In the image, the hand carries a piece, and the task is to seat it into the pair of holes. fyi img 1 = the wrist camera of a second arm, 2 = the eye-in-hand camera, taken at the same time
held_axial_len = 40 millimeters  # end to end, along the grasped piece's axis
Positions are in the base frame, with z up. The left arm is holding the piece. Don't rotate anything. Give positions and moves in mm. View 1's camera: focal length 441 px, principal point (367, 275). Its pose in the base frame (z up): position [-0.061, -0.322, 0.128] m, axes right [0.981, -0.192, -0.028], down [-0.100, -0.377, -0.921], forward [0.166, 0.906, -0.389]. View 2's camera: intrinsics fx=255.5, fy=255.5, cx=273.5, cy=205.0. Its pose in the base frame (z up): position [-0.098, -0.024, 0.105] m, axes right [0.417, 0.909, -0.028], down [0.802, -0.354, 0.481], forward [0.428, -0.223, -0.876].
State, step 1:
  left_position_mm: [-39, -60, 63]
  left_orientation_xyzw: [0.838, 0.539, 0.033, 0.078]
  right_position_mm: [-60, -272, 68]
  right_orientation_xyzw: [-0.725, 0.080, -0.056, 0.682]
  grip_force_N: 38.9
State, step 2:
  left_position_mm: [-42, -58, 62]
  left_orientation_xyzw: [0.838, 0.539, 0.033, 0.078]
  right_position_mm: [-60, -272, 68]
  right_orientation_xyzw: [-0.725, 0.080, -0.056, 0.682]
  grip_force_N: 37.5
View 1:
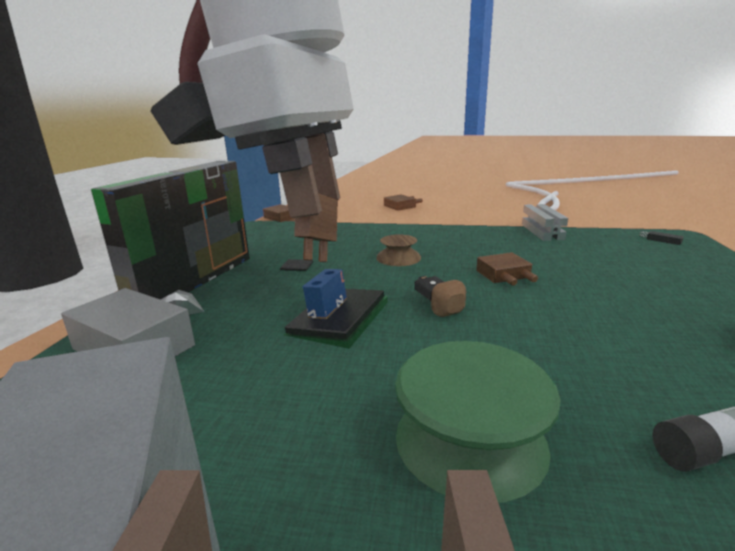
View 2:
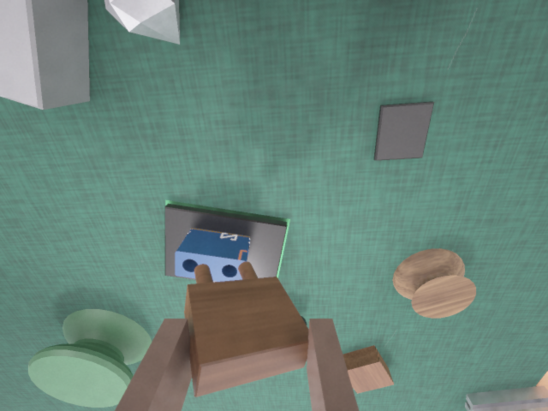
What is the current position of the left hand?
[-42, -58, 62]
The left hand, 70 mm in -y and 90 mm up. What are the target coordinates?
[-42, -128, 152]
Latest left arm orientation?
[0.838, 0.539, 0.033, 0.078]
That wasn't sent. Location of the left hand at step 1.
[-39, -60, 63]
